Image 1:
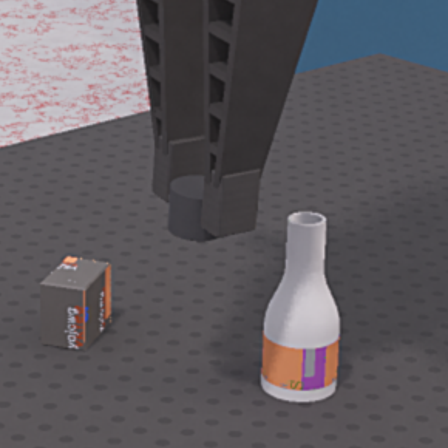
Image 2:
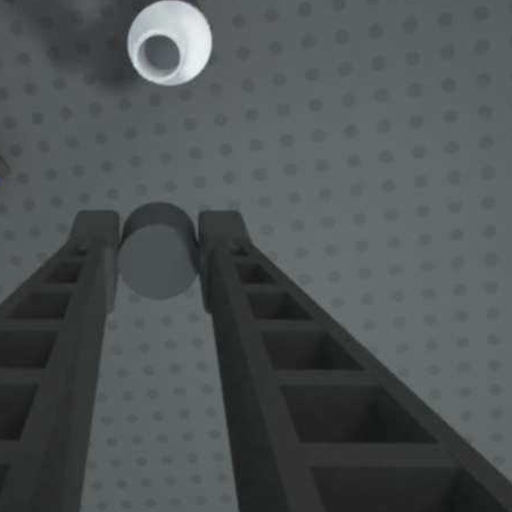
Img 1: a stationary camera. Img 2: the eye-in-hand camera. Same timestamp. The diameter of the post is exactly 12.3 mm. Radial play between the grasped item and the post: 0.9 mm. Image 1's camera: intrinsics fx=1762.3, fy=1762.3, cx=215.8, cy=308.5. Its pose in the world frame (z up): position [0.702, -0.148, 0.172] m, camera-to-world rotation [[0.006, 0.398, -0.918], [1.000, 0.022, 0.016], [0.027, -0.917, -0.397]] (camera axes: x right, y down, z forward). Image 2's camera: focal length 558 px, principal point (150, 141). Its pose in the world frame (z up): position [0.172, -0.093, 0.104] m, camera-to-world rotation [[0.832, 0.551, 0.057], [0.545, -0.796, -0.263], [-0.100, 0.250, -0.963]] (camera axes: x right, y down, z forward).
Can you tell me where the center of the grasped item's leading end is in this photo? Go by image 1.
(196, 229)

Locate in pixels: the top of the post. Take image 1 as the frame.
(307, 218)

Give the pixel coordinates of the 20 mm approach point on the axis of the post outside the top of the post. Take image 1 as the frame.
(310, 159)

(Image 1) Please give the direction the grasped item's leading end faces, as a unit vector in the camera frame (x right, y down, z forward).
[-0.08, 0.88, 0.46]

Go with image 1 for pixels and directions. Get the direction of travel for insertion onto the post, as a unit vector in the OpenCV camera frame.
[-0.03, 0.92, 0.40]

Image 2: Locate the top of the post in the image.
(158, 56)

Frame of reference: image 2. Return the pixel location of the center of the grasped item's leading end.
(158, 236)

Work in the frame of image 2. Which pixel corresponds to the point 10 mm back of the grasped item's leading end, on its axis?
(158, 254)

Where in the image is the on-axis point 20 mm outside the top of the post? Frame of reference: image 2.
(150, 66)

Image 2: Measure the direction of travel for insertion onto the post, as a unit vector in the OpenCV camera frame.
[0.10, -0.25, 0.96]

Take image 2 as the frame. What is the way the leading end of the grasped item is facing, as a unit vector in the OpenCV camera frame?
[0.01, -0.25, 0.97]

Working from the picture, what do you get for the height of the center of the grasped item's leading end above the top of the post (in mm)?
4.6

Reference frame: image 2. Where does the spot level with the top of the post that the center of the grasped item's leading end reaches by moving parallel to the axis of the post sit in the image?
(160, 228)

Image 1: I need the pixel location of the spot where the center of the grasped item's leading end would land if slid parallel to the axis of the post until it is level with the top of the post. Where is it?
(196, 243)

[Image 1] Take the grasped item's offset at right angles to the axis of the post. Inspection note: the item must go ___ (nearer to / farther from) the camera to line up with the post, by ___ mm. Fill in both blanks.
Farther from, 25.4 mm

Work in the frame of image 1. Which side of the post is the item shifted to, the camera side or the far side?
The camera side, 25.4 mm.

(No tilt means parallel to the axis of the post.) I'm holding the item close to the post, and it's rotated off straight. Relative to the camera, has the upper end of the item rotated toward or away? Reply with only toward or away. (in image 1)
toward

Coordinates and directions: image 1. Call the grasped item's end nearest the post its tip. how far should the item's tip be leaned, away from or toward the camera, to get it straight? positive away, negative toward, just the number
-4°

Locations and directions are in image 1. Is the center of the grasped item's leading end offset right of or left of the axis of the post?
left

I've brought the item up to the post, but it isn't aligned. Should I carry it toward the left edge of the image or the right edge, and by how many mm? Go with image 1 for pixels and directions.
The right edge, 34.7 mm

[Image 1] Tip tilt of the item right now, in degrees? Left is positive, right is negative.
+3°
